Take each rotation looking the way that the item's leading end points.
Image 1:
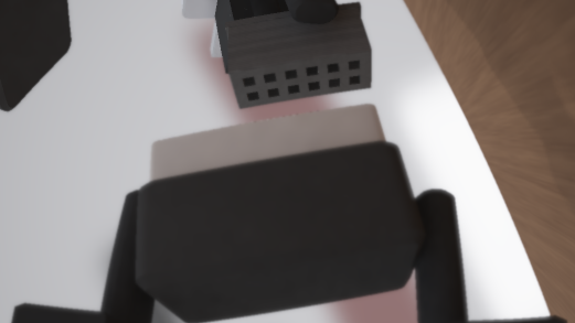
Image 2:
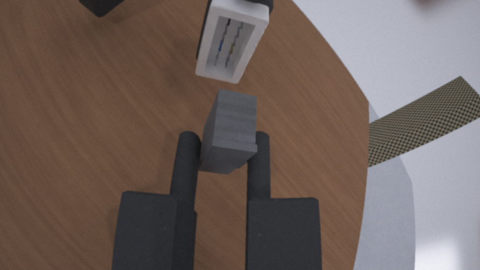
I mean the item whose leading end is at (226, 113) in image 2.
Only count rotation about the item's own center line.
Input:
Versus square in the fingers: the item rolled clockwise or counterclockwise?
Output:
clockwise
